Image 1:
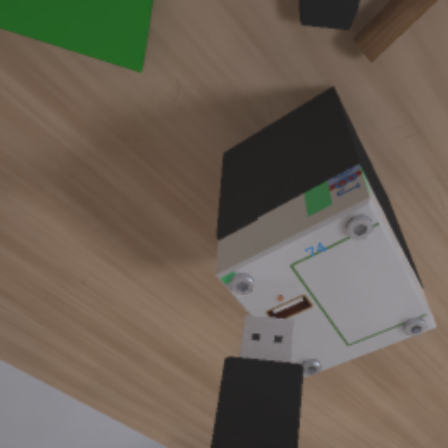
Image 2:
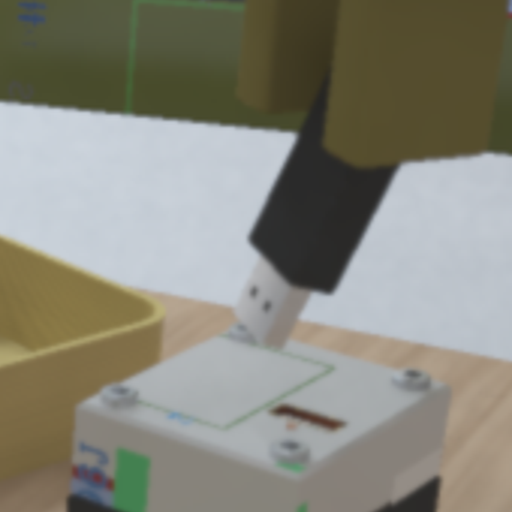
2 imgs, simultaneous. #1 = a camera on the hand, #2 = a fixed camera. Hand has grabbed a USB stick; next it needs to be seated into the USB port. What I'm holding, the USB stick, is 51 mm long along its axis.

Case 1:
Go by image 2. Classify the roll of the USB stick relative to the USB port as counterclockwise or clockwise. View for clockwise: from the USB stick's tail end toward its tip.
Clockwise

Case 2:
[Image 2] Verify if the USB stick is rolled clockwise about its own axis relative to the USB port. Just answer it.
Yes

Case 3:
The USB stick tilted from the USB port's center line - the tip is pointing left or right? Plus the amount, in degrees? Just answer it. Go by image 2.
19.5° left

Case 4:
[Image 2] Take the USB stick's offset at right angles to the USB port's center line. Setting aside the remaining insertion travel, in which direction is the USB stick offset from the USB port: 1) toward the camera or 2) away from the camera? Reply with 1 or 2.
1

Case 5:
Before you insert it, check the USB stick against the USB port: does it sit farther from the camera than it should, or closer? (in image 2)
Closer

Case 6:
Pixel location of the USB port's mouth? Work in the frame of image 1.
[289, 309]

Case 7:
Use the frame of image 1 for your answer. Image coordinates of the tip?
[269, 321]

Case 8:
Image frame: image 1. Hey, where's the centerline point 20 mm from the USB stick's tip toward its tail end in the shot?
[260, 399]

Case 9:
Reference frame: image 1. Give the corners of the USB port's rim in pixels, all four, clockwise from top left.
[266, 312], [304, 295], [312, 306], [275, 322]

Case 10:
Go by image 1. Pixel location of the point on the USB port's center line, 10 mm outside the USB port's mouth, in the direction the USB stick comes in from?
[291, 333]

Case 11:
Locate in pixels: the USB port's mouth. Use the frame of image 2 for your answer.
[307, 417]

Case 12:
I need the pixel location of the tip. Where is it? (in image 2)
[256, 331]

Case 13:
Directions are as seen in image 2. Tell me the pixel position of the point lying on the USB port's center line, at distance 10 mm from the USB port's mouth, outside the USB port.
[313, 365]

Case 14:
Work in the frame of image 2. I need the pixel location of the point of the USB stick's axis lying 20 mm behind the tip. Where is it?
[310, 224]

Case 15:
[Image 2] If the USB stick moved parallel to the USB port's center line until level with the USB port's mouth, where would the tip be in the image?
[245, 443]

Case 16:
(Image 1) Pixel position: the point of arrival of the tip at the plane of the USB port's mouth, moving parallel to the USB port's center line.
[267, 268]

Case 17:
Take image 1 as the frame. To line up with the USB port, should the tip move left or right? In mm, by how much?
5.5 mm right

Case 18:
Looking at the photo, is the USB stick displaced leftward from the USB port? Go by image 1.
Yes
